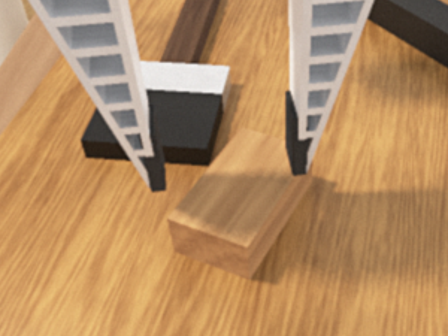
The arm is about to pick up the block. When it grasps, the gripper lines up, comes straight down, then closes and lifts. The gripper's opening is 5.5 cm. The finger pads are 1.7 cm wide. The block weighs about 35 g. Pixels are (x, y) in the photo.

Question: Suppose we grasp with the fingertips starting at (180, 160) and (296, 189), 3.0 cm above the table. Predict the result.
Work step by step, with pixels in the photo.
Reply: Way in: clear.
Between the pads: nothing. They close 0.8 cm short of it.
Answer: The fingers miss it, and close on air.
